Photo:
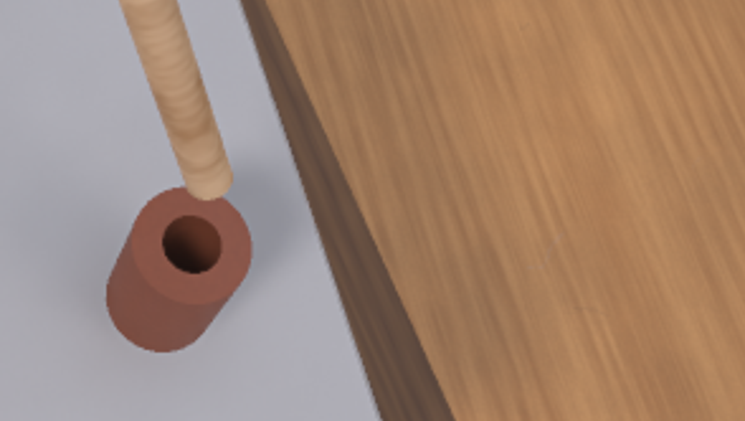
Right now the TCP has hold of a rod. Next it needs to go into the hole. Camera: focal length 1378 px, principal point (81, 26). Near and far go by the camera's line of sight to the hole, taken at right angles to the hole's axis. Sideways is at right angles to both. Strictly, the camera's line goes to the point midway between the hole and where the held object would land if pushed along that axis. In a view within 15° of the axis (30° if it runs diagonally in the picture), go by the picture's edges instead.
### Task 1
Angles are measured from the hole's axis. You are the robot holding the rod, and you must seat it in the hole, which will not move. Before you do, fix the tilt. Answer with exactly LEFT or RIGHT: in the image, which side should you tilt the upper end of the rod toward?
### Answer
RIGHT

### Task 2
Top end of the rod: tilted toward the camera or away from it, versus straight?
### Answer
Away

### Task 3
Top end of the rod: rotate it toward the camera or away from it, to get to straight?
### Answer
Toward

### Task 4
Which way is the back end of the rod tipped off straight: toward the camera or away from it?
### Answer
The back end is tipped away from the camera.

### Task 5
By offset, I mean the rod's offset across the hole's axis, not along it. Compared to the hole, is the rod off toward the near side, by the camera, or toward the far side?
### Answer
Toward the far side, 2.9 mm.

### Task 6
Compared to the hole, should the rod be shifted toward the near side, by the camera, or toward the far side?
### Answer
Toward the near side, 2.9 mm.

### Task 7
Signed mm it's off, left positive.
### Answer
2.0 mm

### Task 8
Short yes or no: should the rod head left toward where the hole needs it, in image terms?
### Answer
No

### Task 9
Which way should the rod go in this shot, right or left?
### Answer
It should go right.
